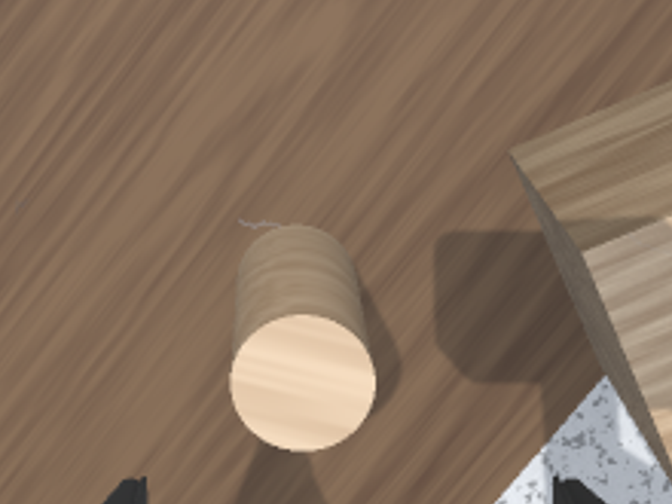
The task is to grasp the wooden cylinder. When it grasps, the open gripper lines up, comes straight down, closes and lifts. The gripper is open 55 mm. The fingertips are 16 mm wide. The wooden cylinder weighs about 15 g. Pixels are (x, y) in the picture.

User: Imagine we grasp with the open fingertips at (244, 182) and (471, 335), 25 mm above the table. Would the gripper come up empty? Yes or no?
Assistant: Yes
